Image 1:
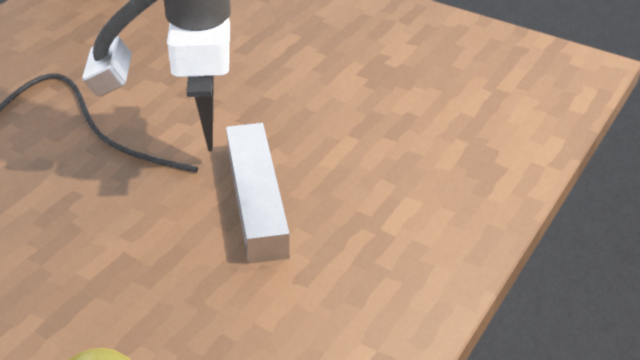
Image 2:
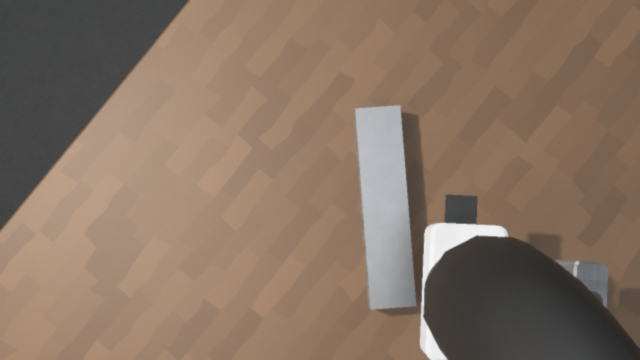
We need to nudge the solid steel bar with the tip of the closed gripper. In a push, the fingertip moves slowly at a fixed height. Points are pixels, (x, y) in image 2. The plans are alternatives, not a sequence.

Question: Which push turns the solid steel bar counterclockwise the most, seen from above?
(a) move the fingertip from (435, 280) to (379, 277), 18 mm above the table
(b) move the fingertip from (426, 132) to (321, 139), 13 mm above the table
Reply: (b)

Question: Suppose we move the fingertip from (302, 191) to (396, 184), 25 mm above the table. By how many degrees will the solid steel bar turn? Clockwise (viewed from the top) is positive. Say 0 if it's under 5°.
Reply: 21

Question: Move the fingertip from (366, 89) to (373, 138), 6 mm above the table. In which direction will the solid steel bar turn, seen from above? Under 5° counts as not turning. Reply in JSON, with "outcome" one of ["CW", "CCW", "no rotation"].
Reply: {"outcome": "no rotation"}

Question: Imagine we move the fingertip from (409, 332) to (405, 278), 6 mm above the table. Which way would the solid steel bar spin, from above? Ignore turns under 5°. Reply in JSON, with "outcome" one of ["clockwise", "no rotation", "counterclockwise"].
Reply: {"outcome": "no rotation"}

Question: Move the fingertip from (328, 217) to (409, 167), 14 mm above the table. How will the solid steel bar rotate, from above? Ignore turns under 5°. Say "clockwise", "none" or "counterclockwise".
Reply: clockwise

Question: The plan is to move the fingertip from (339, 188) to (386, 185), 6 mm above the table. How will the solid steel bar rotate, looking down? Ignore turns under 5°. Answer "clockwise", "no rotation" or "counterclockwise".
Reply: clockwise
